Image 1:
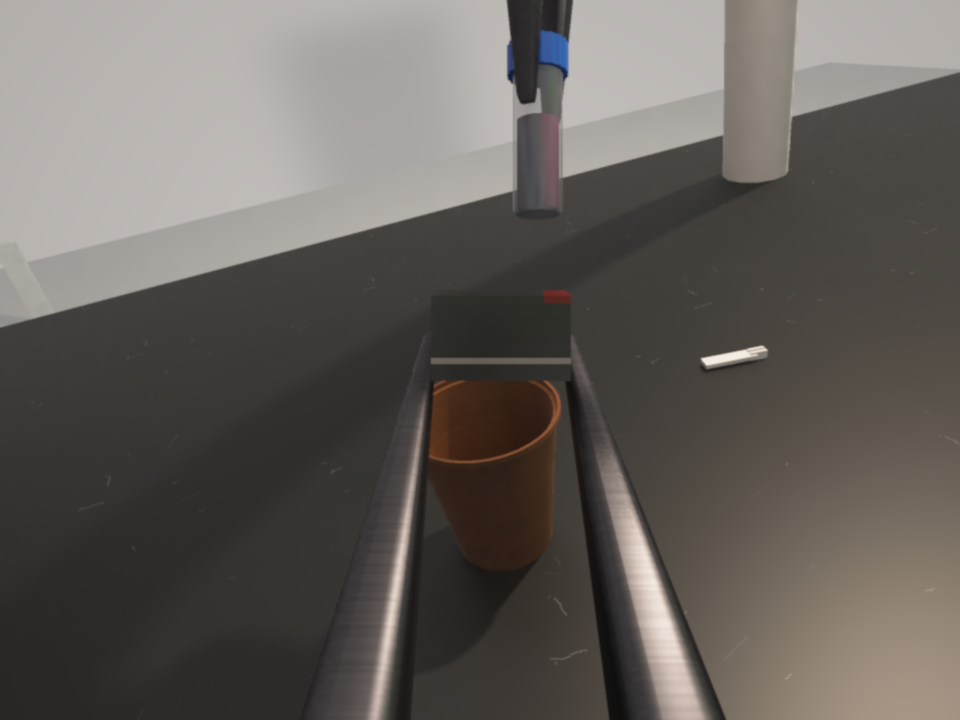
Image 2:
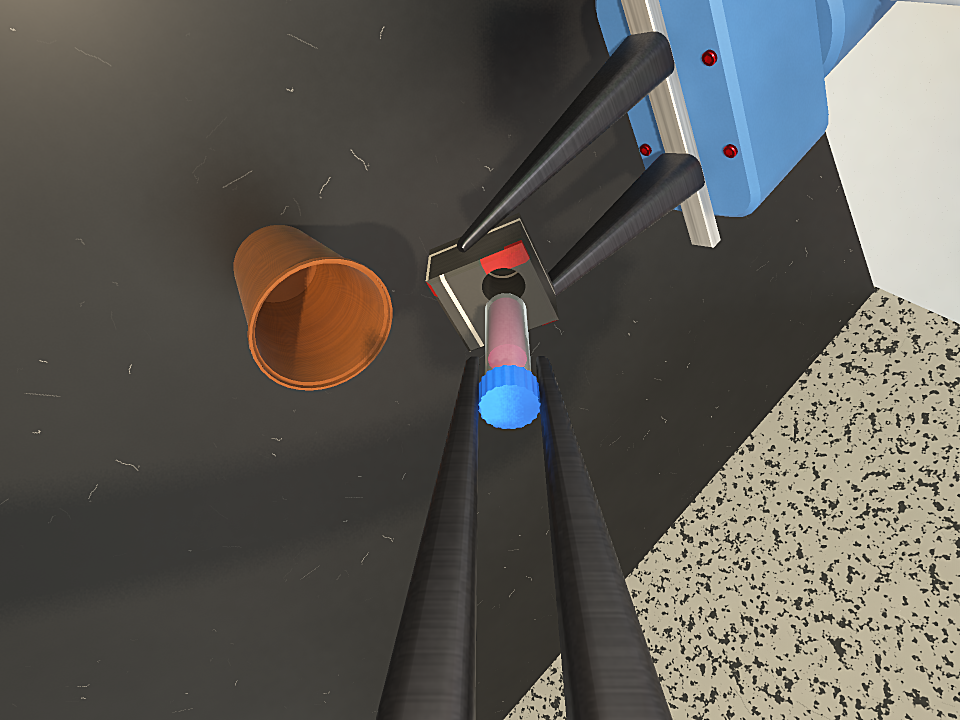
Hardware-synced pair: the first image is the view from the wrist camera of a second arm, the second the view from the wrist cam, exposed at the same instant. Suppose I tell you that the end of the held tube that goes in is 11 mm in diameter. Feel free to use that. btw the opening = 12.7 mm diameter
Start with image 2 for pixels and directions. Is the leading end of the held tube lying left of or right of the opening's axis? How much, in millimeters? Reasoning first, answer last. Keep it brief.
Tip at (505, 308), opening at (503, 286)
Gap along the axis ≈ 17.7 mm
Pushed straight in, it lands at (504, 272)
Its miss has a component of 1.0 px right
Scale that way ≈ 3.46 px/mm
Offset = 1.0 / 3.46 = 0.3 mm
=> 0.3 mm right
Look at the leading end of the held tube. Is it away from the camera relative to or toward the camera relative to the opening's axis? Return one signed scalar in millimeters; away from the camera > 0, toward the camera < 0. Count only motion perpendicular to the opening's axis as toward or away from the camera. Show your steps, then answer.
Image 2: tip at (505, 308), opening at (503, 286)
Image 1: tip at (537, 214), opening at (518, 294)
Let g be the gap along the axis, d the offset away from image 2's camera, and s the offset to the right in image 2
s ≈ 0.3 mm
In image 2 it looks 5.8 mm out along the axis: 0.55 g + 0.83 d = 5.8
In image 1 it looks 17.8 mm out along the axis: 0.99 g - 0.03 d + 0.1 s = 17.8
Solving: g = 17.8 mm, d = -4.8 mm
=> -4.8
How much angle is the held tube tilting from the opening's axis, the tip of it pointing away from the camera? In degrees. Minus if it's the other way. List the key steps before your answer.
If it were straight, the held tube would be seen about 35° from end-on
It's seen about 35° from end-on
Its tail end leans 35 - 35 = 0°
=> 0
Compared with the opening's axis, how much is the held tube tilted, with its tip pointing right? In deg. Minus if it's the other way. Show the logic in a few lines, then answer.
Tip at (505, 308)
30 mm back along its center line: (508, 384)
If it were straight, that would be at (508, 384)
The difference has a component of 0.0 px left
At about 4.35 px/mm, that's 0.0 / 4.35 = 0.0 mm
Its tail end leans asin(0.0 / 30) = 0° that way
=> 0
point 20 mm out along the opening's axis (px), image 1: (518, 206)
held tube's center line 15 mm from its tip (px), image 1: (537, 147)
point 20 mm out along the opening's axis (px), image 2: (505, 328)
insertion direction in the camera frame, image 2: [0.01, -0.64, 0.77]
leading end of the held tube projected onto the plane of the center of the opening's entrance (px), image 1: (537, 293)
